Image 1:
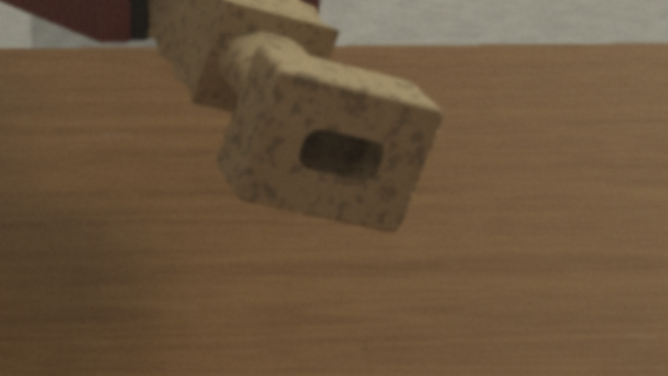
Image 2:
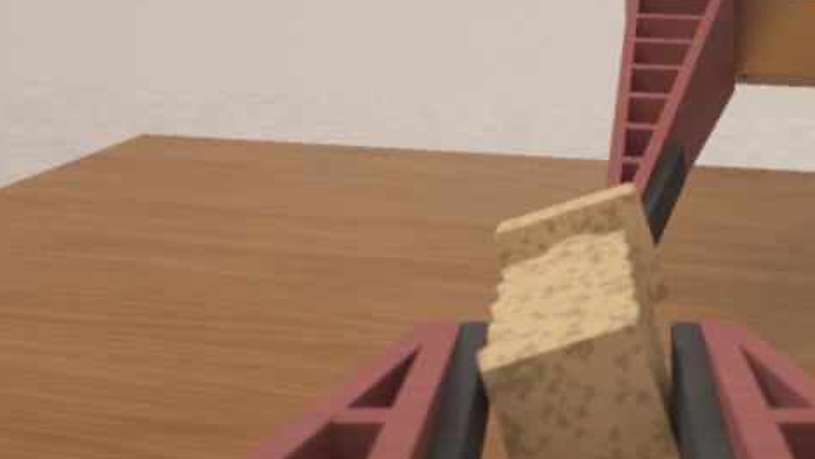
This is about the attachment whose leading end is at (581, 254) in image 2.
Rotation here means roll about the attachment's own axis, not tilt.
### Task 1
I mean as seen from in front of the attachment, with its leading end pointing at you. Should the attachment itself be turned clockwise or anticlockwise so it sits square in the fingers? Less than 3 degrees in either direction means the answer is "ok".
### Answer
Anticlockwise
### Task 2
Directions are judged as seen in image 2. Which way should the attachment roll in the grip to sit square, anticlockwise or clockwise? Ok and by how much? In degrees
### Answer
Clockwise, 18 degrees
